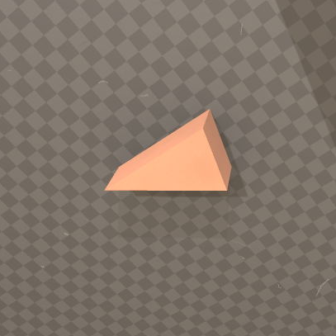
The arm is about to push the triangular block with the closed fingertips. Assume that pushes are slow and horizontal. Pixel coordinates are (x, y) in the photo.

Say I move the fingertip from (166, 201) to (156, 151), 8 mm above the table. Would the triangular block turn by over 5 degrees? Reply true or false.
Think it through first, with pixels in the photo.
In the photo, it goes mostly up.
The center of mass is at (181, 159). Projected to the push's height, it's at (183, 154).
The push's line passes left of the center of mass.
Pushing up, left of the center of mass, turns it clockwise.
Answer: true
